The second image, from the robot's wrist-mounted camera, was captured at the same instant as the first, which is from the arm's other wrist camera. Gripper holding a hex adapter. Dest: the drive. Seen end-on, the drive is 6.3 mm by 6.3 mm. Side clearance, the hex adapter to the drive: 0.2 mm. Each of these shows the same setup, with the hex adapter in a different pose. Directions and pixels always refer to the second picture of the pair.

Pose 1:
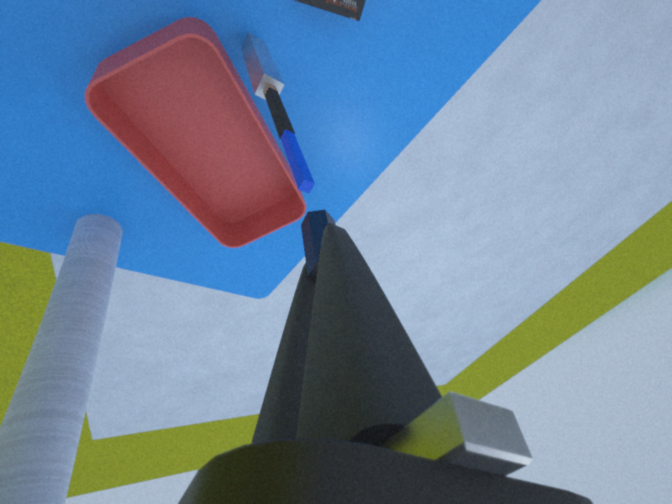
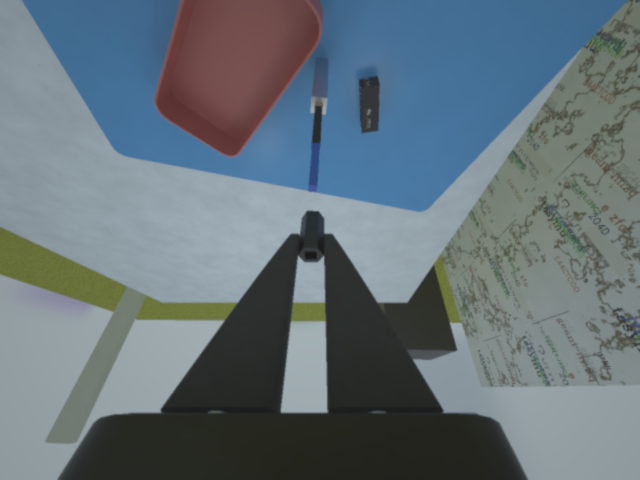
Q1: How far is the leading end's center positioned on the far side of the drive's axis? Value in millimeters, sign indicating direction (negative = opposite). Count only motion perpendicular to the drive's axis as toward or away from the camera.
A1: -3.0

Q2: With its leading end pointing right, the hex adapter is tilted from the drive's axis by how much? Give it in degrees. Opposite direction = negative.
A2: 0

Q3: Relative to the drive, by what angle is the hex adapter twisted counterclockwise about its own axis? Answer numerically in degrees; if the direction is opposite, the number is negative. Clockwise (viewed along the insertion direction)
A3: 6

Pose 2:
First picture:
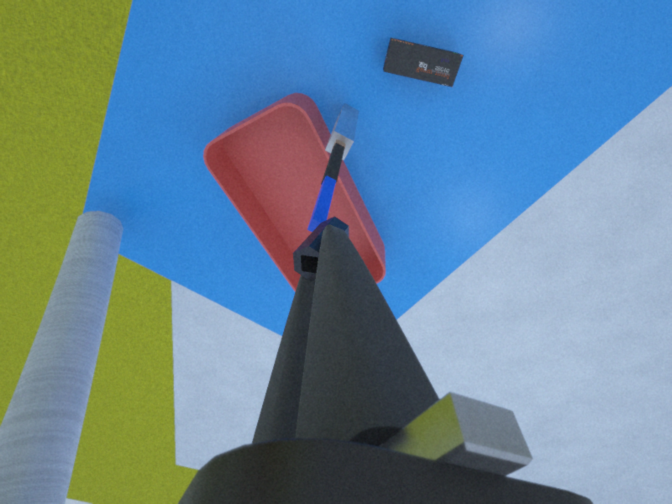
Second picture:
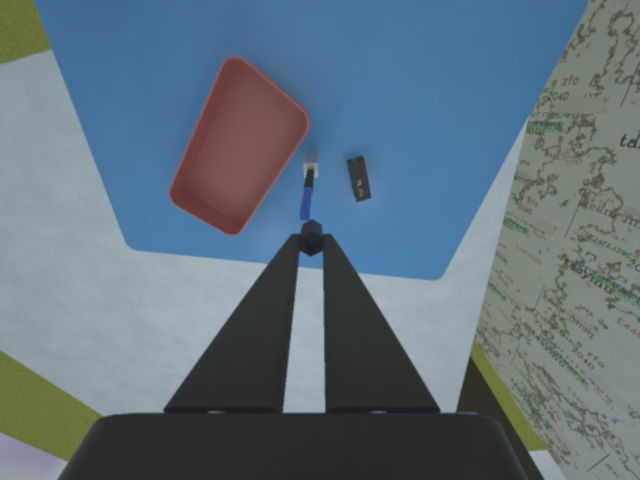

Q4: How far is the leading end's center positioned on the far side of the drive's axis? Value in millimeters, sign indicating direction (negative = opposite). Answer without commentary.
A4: 6.8

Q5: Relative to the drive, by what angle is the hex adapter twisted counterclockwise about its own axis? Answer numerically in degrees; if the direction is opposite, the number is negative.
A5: 29
